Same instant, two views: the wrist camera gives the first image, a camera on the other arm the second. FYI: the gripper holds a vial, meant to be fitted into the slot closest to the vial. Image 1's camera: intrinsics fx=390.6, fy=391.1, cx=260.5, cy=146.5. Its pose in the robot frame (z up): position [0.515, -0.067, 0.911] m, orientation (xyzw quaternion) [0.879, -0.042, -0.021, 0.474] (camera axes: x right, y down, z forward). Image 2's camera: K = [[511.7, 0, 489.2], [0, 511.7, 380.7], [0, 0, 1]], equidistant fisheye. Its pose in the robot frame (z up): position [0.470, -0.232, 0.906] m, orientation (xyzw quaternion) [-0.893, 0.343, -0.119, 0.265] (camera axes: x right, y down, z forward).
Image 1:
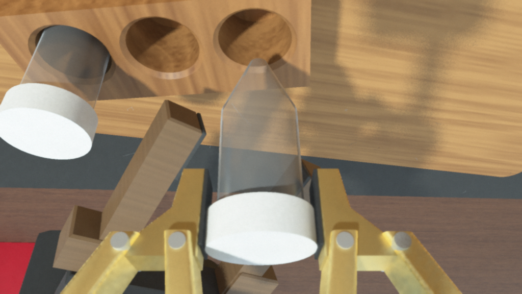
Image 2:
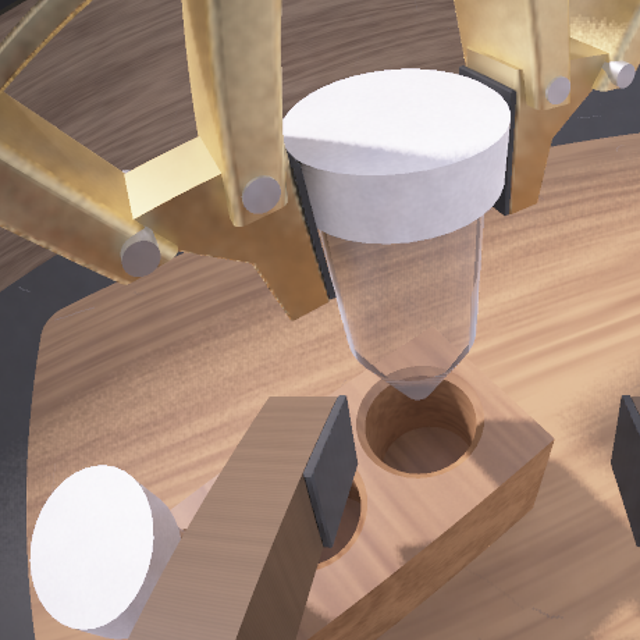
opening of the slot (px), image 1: (255, 43)
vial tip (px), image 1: (258, 64)
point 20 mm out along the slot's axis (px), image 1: (254, 80)
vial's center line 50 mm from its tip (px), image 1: (260, 183)
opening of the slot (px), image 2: (419, 418)
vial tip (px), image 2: (418, 388)
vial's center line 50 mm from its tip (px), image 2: (402, 226)
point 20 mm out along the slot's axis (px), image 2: (412, 374)
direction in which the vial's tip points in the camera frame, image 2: [-0.06, 0.54, 0.84]
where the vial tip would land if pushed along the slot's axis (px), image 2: (422, 413)
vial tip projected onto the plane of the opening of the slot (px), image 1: (258, 41)
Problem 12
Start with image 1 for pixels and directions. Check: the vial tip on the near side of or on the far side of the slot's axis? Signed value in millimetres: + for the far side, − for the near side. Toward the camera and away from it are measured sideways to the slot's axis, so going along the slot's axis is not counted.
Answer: -0.8
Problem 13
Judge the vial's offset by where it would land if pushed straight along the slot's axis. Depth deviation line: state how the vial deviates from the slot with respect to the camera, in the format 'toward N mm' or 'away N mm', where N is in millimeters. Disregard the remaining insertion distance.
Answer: toward 0.8 mm
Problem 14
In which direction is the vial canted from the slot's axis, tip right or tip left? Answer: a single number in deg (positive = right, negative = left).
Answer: -0.7
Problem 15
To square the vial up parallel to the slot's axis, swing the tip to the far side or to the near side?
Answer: far side
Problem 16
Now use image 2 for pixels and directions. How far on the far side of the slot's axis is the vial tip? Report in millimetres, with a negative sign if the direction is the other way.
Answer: +1.3
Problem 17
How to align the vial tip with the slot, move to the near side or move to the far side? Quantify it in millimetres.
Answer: near side, 1.3 mm
